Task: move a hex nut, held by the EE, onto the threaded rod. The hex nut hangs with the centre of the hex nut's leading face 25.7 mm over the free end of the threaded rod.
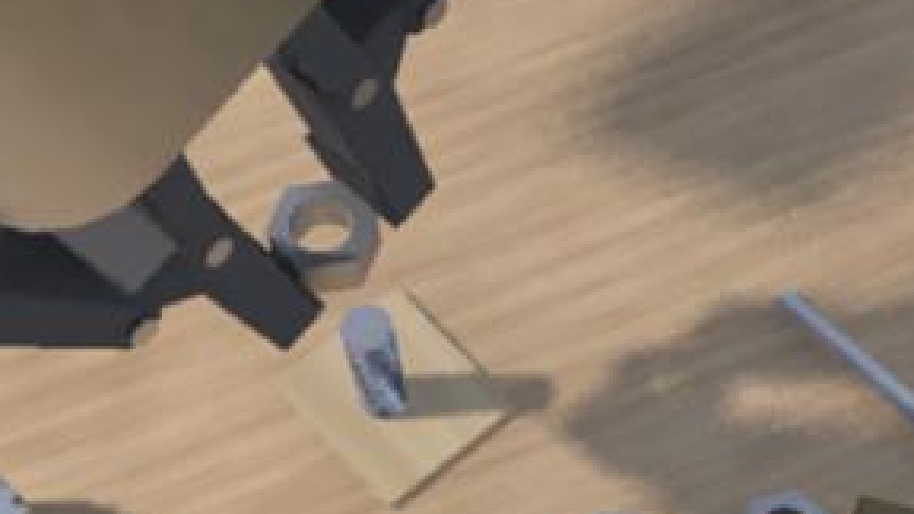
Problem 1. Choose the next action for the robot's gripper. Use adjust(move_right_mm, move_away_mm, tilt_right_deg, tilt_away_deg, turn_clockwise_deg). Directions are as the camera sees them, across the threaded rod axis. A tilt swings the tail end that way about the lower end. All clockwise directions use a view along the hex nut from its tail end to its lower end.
adjust(2.9, -0.4, -1, 0, 0)
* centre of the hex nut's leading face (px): (328, 251)
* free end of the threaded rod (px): (365, 325)
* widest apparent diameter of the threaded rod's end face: 52 px
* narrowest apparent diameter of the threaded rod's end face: 45 px
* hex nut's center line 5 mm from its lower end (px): (324, 235)
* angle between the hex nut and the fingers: 14.0°
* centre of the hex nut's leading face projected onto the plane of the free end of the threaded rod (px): (349, 327)
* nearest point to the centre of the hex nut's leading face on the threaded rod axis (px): (345, 250)
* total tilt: 0.6°
